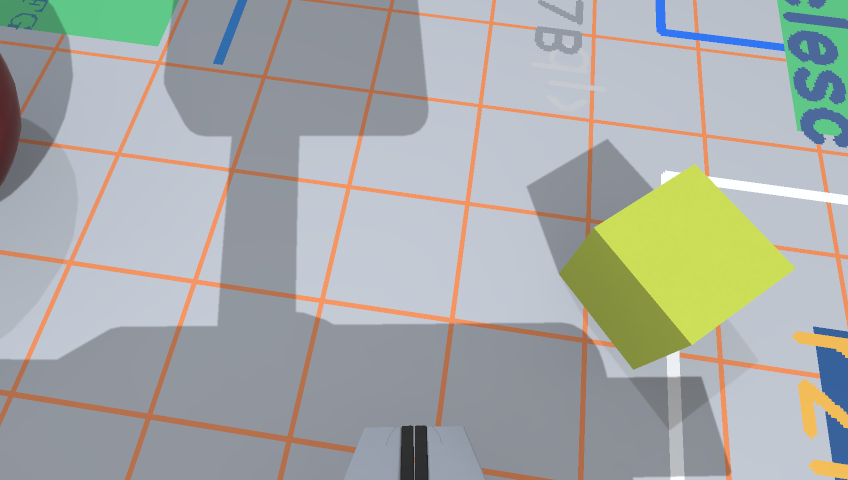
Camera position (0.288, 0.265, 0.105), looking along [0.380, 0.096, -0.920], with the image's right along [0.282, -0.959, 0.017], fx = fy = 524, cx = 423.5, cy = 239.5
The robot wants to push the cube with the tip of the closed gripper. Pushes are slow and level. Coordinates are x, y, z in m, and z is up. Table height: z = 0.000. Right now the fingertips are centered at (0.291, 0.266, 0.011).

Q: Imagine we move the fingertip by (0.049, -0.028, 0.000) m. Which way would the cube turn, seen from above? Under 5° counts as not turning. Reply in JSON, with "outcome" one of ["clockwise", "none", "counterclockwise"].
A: {"outcome": "clockwise"}

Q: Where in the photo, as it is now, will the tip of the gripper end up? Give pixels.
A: (623, 231)

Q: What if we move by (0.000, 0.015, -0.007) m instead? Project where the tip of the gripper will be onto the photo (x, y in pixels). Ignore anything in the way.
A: (335, 418)
